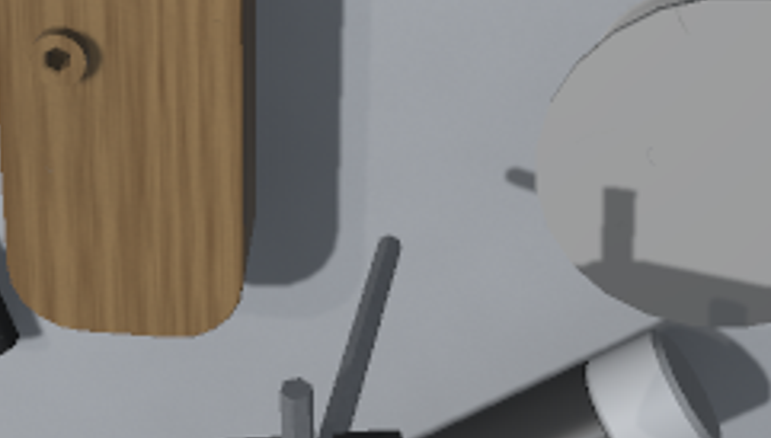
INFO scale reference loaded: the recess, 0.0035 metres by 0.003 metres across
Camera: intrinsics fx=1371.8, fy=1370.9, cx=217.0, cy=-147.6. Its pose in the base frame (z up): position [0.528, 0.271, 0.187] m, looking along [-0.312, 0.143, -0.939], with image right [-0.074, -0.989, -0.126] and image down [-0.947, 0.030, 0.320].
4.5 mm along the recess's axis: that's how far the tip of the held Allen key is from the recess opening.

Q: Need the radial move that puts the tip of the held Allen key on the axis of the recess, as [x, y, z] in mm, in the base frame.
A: [23.2, 40.7, 0.0]

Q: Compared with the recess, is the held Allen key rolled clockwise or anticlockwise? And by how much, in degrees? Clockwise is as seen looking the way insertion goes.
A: Can't tell exactly from this view: somewhere between 16.0° clockwise and 20.0° anticlockwise. A closer look or another angle would help.

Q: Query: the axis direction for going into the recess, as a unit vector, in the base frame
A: [0.00, 0.00, -1.00]

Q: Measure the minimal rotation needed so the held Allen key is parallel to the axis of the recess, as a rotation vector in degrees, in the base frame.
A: [9, -1, 0]

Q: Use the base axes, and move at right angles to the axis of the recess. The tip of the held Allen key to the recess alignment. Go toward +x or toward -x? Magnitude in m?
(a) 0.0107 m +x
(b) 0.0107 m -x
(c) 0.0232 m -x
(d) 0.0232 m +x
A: d

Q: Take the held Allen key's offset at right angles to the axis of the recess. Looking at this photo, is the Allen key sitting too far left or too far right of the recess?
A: It's sitting too far right.

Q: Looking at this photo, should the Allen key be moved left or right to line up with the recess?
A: It should be moved left.

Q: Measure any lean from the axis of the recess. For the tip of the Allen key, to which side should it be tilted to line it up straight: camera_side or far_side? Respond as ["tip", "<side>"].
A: ["tip", "far_side"]

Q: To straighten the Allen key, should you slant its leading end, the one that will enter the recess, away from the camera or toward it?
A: away

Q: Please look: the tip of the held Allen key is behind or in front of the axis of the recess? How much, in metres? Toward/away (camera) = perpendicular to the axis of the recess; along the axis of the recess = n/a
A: 0.0113 m behind

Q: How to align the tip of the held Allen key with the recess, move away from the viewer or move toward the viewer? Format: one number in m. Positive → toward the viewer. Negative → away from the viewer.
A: 0.0113

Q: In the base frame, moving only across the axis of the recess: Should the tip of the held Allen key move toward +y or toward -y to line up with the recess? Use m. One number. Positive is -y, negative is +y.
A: -0.0407

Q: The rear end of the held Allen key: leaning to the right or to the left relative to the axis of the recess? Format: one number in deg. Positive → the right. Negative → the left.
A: -9.0

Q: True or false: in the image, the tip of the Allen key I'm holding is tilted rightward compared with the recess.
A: True
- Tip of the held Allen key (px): (390, 243)
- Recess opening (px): (57, 61)
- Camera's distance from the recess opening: 17.5 cm
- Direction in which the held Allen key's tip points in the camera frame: [0.28, -0.31, 0.91]
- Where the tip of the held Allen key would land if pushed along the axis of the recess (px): (390, 222)
